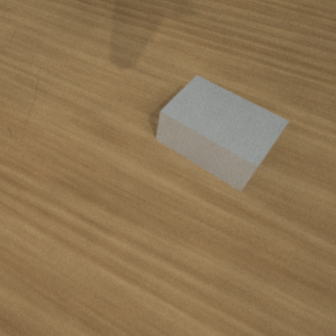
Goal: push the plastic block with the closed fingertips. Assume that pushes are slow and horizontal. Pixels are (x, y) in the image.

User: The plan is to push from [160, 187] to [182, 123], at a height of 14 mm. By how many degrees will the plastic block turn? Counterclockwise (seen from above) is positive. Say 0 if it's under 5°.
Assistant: -33
